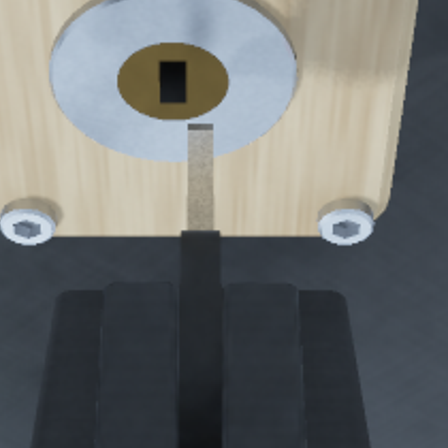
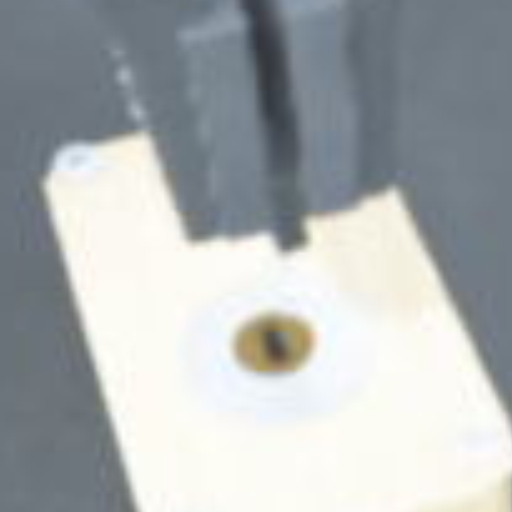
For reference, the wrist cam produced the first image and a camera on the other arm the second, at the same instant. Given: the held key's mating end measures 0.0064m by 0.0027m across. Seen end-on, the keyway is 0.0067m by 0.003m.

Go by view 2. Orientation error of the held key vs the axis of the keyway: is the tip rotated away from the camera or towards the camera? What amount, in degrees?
0 deg
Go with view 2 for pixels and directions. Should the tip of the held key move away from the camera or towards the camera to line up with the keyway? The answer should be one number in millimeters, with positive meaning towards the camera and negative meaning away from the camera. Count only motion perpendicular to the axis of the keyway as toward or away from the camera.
+0.3
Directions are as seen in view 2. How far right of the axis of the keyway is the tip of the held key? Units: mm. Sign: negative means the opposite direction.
+3.0
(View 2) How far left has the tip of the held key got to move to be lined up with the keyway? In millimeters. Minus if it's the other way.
+3.0
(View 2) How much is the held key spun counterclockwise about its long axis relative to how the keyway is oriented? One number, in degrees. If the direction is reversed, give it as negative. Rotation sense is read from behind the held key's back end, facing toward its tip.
0
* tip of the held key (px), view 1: x=200, y=129
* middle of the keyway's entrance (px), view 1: x=173, y=82
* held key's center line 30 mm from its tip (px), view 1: x=200, y=369
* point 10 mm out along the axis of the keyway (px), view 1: x=171, y=150
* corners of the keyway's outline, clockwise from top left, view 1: x=158, y=60, x=186, y=60, x=186, y=103, x=160, y=103
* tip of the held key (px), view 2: x=290, y=307
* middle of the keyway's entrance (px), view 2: x=274, y=343
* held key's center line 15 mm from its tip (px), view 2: x=278, y=234
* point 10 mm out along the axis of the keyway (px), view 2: x=266, y=298
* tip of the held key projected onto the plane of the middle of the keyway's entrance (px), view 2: x=295, y=338
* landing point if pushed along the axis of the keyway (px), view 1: x=200, y=83
